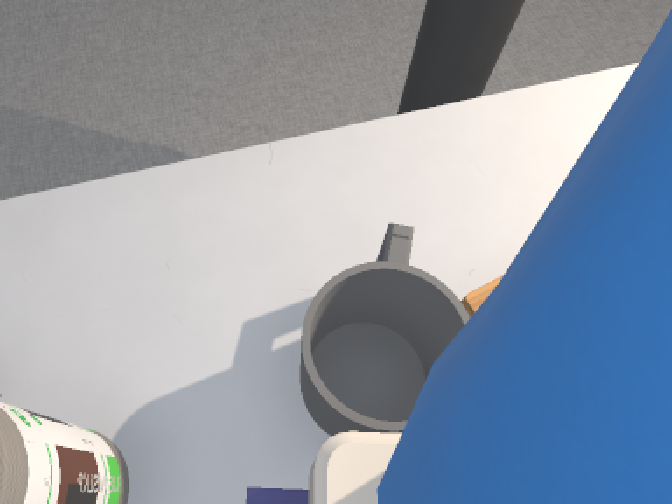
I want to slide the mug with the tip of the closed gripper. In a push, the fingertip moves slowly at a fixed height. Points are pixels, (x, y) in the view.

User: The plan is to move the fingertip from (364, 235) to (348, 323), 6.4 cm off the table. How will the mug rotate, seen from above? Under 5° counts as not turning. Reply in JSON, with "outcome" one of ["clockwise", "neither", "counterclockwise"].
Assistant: {"outcome": "counterclockwise"}
